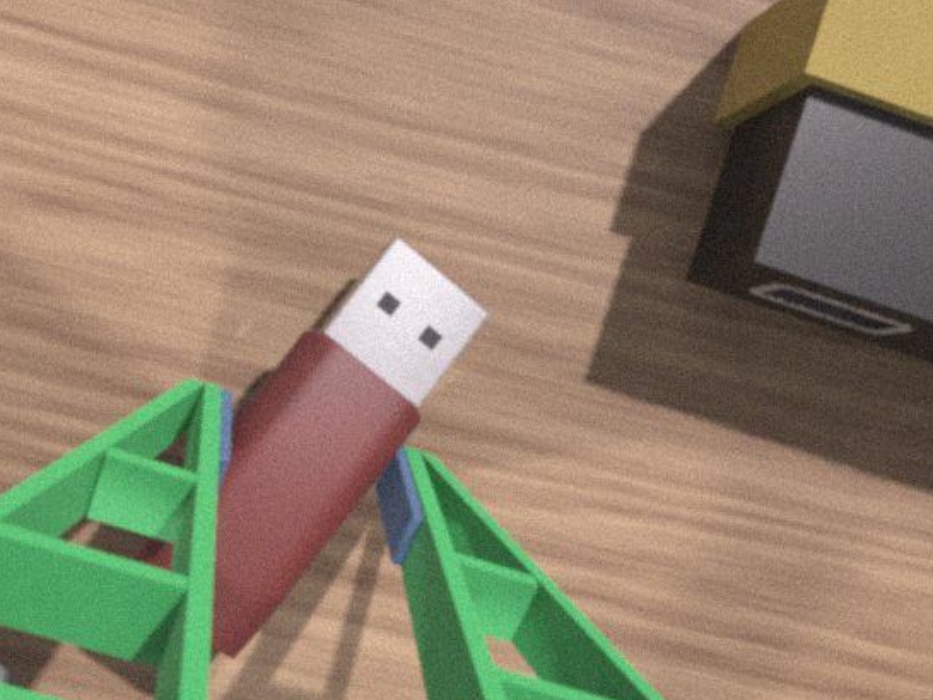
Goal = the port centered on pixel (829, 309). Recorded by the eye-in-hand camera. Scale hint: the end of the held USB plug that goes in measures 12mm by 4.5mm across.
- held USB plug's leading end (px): [438, 277]
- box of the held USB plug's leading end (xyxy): [386, 235, 491, 316]
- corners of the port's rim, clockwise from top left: [759, 292], [784, 287], [901, 326], [872, 330]
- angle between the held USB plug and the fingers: 69 degrees
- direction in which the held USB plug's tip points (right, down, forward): [0.61, -0.79, 0.02]
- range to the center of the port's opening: 13.3 cm
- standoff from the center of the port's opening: 8 mm
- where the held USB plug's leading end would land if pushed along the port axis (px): [464, 194]
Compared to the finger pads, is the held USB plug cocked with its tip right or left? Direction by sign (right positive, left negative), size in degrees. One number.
20
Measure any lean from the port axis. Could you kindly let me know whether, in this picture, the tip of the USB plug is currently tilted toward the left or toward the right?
The tip is tilted toward the right.
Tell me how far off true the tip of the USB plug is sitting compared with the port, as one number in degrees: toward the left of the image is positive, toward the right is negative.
-19°
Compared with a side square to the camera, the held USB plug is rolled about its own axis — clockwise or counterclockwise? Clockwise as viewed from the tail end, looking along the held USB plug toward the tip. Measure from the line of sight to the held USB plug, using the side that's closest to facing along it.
clockwise
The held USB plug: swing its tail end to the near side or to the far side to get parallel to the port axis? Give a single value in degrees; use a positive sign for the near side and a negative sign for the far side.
-8
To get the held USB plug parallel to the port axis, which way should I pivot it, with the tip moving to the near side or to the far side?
near side
